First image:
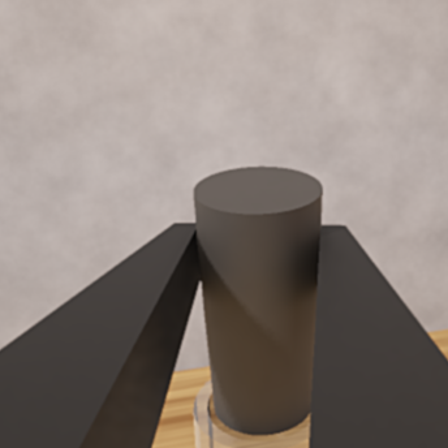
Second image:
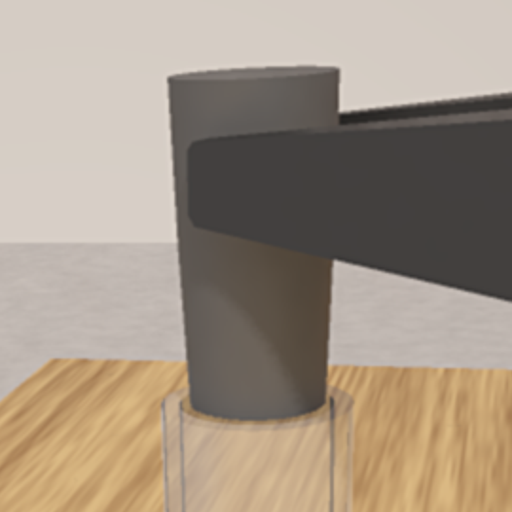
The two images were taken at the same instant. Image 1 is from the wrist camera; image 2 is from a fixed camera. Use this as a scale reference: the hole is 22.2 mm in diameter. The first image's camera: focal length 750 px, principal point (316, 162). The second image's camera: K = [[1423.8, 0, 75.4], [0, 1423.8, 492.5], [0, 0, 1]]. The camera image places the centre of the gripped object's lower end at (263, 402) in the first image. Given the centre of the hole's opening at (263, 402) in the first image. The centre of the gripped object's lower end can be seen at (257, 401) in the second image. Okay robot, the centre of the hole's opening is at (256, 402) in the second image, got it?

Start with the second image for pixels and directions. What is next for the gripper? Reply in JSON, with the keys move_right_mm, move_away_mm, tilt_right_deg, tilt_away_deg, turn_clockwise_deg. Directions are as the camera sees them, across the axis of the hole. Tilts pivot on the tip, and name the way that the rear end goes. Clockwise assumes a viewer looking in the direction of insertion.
{"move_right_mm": -0.2, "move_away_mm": 0.1, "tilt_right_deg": 0, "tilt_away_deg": 0, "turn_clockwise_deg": 0}
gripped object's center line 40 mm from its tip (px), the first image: (259, 216)
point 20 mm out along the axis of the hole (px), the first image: (261, 314)
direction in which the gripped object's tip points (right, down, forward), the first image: [0.00, 0.94, 0.34]
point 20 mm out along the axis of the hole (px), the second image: (255, 263)
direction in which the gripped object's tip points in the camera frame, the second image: [0.06, 0.94, 0.34]
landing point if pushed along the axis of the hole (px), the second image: (257, 402)
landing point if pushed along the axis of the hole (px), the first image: (263, 403)
